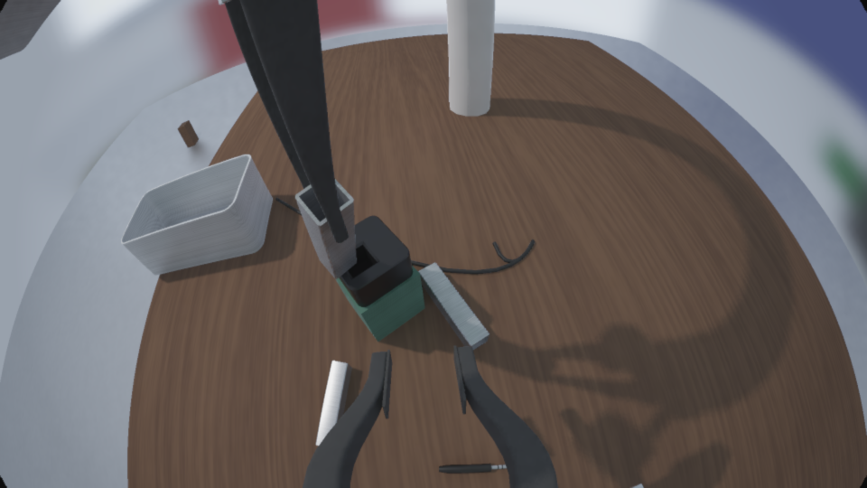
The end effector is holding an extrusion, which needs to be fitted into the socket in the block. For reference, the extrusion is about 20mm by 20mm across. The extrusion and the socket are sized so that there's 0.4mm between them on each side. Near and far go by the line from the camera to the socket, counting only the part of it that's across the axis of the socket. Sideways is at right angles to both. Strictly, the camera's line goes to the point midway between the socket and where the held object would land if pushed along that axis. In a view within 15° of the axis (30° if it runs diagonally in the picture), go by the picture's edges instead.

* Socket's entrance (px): (357, 259)
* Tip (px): (337, 260)
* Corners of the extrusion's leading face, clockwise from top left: (318, 259), (339, 242), (357, 262), (336, 279)
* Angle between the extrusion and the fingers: 21 degrees
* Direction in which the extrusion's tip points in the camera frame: [-0.21, 0.36, 0.91]
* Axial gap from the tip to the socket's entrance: 5 mm
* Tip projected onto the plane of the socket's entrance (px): (339, 264)
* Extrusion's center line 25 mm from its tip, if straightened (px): (327, 238)

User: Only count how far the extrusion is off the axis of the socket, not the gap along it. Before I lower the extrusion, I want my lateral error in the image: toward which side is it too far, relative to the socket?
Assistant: The left.

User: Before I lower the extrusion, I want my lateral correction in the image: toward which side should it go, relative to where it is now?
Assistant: The right.

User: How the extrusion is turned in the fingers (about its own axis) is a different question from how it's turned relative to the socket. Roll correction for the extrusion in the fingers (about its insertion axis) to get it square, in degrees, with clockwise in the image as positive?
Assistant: 8°

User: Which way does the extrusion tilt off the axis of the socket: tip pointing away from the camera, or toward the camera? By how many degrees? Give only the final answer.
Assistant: Away, 20 degrees

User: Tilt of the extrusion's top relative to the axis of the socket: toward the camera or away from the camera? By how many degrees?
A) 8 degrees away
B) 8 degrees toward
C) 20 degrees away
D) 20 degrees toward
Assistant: D

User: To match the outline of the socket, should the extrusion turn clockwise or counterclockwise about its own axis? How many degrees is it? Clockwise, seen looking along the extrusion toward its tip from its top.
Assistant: Clockwise, 8 degrees

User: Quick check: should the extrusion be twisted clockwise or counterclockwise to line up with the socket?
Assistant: clockwise
